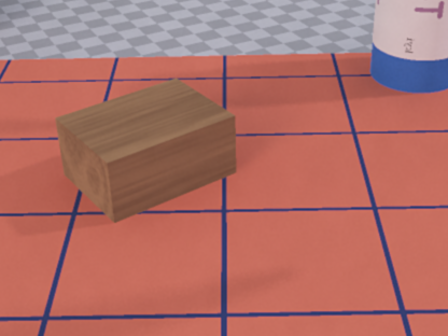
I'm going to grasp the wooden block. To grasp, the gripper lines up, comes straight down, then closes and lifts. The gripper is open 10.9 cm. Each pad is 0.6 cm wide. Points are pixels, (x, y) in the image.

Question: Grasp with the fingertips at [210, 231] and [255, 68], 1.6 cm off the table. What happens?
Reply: It slips out as the fingers close.
